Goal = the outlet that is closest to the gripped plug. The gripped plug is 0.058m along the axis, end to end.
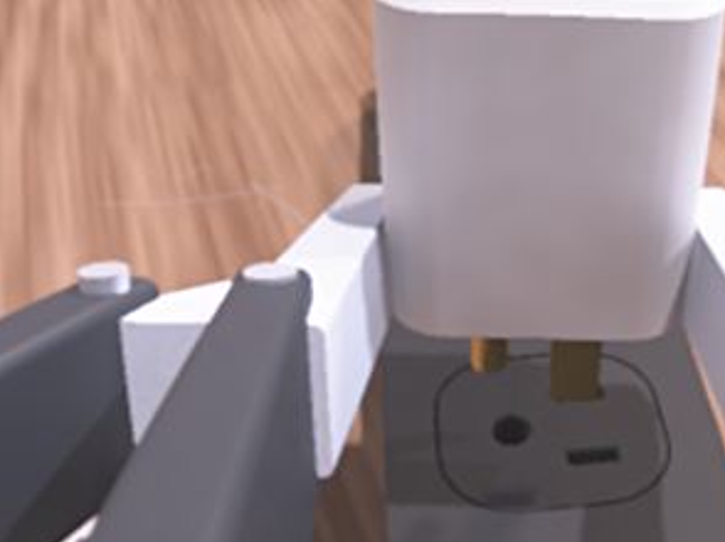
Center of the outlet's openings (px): [550, 426]
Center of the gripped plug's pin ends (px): [533, 364]
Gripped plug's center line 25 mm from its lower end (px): [538, 211]
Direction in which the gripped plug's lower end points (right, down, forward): [-0.05, 0.76, 0.65]
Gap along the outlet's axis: 15.2 mm
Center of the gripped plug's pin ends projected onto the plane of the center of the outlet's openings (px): [531, 441]
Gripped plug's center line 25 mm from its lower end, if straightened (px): [536, 212]
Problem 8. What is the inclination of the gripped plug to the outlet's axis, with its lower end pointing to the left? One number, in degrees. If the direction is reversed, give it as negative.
1
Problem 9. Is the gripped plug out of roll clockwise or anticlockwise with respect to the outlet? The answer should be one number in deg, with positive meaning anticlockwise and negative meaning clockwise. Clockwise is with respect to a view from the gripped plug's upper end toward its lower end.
-7
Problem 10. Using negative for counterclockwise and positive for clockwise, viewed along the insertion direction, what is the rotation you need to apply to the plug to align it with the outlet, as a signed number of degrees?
-7°
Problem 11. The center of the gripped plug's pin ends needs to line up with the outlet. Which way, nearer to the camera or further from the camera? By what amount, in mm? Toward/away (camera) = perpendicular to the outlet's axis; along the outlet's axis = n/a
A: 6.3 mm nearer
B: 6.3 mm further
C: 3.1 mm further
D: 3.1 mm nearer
C
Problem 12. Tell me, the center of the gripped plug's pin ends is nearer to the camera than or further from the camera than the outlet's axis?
Nearer
